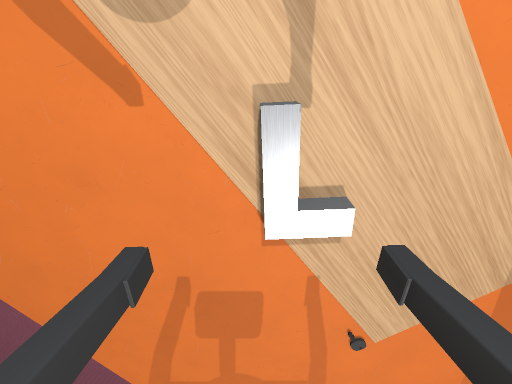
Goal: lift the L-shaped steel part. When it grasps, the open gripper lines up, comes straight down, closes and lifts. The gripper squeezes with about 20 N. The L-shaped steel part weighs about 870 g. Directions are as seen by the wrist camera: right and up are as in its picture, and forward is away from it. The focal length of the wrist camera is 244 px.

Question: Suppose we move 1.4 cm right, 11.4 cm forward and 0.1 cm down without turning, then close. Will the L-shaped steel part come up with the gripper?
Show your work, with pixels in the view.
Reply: Open fingertips: (217, 227) and (333, 226)
Their height above the table: 1.1 cm
Way in: a finger hits the L-shaped steel part at (337, 236).
Answer: No.

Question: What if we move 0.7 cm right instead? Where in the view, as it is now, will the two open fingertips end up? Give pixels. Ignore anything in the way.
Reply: (166, 259) and (393, 258)
